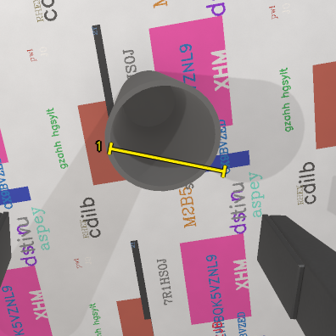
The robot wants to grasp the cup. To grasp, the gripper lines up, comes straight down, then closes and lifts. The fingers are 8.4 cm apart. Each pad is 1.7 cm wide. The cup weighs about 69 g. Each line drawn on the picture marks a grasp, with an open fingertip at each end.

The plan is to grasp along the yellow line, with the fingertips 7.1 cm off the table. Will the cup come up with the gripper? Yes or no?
No
